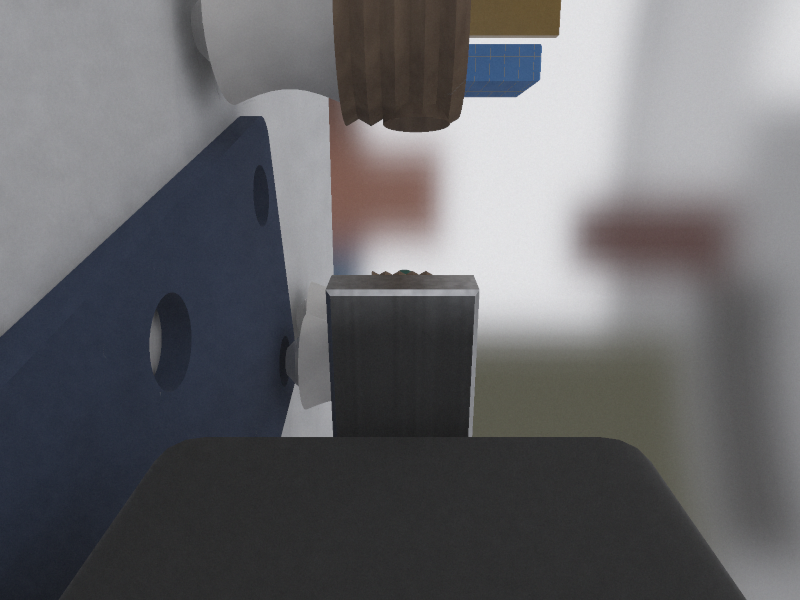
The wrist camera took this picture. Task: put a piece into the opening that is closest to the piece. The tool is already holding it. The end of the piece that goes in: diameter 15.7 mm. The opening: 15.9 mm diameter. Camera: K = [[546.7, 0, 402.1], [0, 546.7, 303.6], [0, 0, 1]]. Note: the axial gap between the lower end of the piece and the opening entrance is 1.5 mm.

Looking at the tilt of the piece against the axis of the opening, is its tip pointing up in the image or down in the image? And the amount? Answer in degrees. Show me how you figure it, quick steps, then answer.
Tip at (288, 361)
10 mm back along its center line: (320, 361)
If it were straight, that would be at (320, 361)
The difference has a component of 0.0 px up in the image
At about 3.25 px/mm, that's 0.0 / 3.25 = 0.0 mm
Its back end leans asin(0.0 / 10) = 0° that way
Answer: 0 deg
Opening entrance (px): (285, 361)
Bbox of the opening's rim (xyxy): [279, 335, 290, 386]
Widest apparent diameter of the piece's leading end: 29 px
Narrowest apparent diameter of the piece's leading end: 6 px
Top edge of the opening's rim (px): (285, 335)
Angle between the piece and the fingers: 90 deg
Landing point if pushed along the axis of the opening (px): (283, 361)
